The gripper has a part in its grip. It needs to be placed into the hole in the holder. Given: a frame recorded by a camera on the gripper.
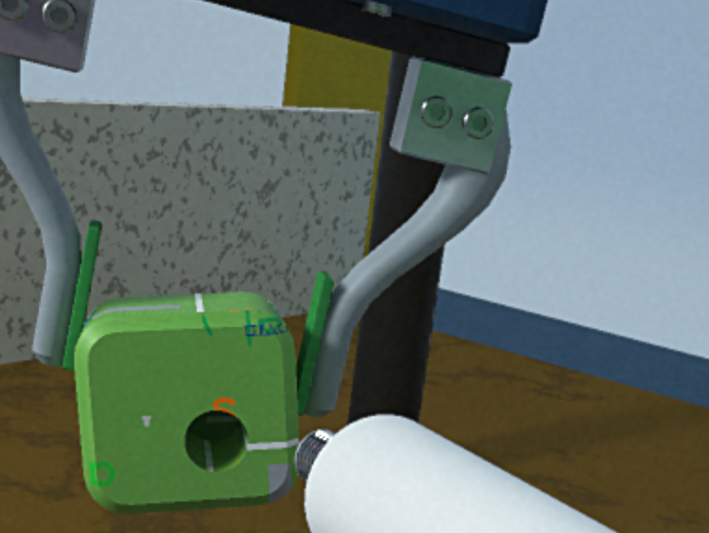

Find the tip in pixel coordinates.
(320, 457)

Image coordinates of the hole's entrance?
(216, 441)

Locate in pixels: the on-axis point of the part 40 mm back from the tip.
(427, 522)

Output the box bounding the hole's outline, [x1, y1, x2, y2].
[184, 410, 248, 471]

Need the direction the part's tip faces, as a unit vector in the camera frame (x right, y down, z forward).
[-0.44, -0.23, 0.87]

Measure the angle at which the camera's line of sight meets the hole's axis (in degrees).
13.7°

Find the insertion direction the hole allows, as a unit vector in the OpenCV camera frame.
[-0.17, -0.25, 0.95]

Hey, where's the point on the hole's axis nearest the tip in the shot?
(219, 459)

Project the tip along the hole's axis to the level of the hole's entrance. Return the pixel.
(312, 438)

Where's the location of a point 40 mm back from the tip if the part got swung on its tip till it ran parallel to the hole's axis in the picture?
(351, 527)

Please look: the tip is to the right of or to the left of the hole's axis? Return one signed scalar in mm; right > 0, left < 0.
17

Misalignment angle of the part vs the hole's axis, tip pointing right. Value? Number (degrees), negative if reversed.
-16.2

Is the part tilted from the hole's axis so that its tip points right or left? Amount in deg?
Left, 16.2°

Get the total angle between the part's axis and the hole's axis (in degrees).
16.2°
